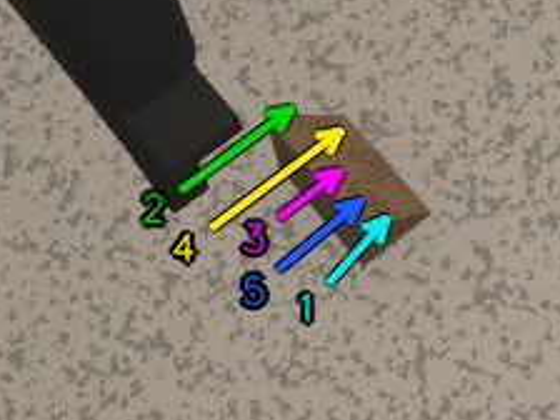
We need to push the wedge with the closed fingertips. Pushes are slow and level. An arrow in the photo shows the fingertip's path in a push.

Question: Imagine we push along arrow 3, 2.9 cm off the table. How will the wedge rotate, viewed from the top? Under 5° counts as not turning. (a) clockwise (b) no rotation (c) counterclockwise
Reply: b
